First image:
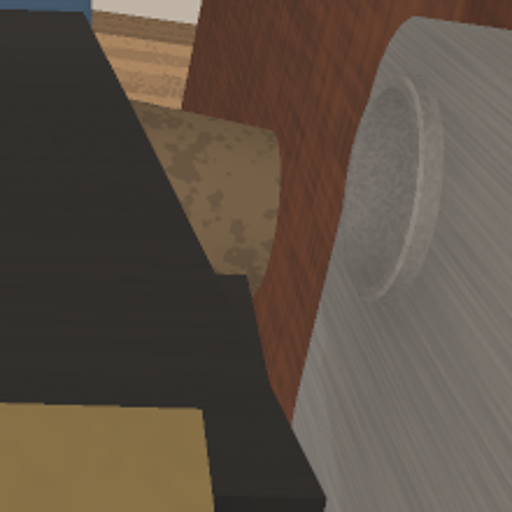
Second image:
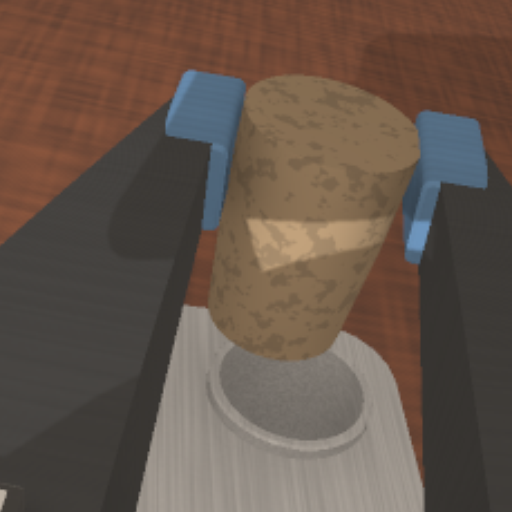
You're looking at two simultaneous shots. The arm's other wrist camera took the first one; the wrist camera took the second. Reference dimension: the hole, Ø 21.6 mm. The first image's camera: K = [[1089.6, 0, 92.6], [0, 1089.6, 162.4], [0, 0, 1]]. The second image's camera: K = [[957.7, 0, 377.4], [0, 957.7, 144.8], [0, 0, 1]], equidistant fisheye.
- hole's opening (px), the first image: (377, 186)
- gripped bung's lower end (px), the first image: (258, 213)
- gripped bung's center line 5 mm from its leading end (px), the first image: (213, 207)
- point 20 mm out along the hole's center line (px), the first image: (194, 161)
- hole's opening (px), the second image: (292, 384)
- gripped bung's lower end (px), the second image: (273, 313)
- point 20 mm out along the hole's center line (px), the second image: (328, 280)
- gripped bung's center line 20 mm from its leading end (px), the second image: (310, 196)
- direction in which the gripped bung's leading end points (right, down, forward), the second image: [-0.29, 0.84, 0.46]
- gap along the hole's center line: 12 mm
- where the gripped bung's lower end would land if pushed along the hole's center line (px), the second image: (255, 373)
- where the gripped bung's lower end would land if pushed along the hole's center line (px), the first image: (362, 227)
